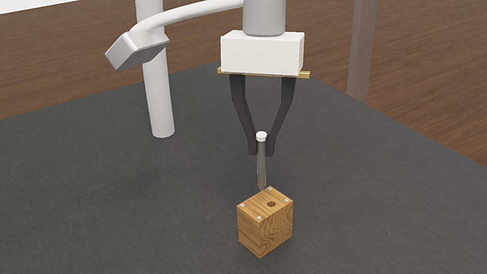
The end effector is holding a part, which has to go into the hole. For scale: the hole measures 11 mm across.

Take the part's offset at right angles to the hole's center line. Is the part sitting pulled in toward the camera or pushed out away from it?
Pulled in toward the camera, 3 mm.
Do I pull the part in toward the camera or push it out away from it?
Push it out away from the camera, 3 mm.
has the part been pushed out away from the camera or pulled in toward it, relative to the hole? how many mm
pulled in toward the camera, 3 mm
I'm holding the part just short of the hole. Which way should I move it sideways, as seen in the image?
Right.
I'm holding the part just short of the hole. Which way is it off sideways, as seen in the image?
Left.
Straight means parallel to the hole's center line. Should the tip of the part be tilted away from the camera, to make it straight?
No
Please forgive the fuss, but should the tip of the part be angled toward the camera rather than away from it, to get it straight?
Yes
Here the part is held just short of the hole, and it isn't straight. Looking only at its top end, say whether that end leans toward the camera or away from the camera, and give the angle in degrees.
Toward the camera, 3°
